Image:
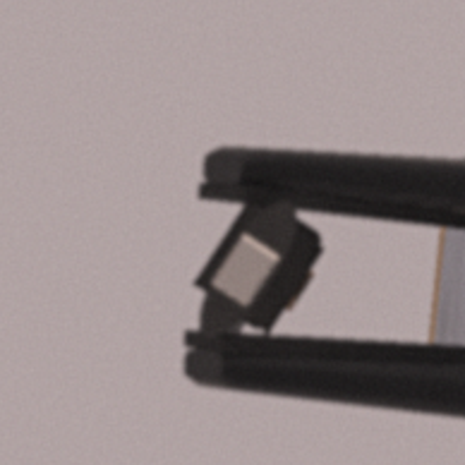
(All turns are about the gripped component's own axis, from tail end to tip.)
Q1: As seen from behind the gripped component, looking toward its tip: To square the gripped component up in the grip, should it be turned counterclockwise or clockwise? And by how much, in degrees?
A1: 28° clockwise
